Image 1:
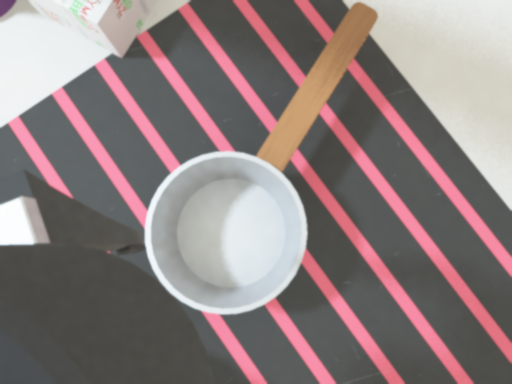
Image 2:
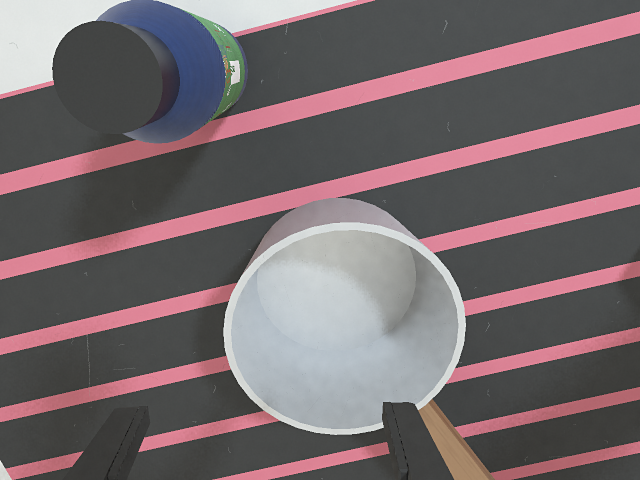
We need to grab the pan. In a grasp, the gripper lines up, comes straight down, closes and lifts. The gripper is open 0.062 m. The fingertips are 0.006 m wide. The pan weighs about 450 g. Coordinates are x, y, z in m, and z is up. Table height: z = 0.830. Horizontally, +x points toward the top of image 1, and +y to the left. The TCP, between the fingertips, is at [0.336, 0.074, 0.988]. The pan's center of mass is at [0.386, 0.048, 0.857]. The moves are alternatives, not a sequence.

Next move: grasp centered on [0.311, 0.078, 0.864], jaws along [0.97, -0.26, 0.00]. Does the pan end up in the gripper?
Yes

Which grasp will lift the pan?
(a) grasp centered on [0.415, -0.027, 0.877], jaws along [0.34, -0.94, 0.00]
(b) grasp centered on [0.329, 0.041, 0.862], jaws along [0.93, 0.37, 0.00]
(b)

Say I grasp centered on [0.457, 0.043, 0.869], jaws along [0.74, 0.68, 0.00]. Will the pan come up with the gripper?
No

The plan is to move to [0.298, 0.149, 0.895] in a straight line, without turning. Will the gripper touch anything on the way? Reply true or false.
true

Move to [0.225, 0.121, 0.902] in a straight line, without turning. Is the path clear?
No.
